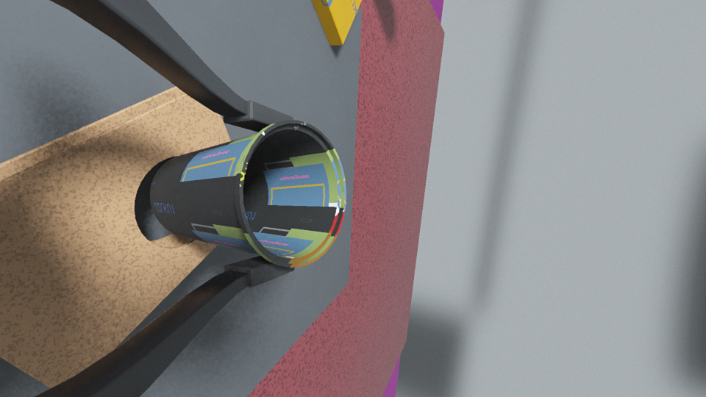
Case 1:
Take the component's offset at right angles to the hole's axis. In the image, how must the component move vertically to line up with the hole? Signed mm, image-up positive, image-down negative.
-3.9 mm

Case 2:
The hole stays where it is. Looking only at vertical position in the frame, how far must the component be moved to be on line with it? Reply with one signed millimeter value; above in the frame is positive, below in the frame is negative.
-3.9 mm

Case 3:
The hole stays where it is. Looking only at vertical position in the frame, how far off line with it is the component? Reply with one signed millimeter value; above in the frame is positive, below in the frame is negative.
+3.9 mm

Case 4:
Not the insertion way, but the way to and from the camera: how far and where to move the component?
1.7 mm closer to the camera

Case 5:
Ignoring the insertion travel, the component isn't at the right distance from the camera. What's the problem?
It's too far from the camera.

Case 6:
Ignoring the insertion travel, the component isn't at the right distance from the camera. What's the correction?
Bring it closer to the camera.

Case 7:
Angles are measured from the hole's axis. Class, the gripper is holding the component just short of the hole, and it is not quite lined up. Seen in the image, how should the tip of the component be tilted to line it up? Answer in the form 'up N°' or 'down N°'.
up 6°

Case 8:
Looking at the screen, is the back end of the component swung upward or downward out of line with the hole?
upward

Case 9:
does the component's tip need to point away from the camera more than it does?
no
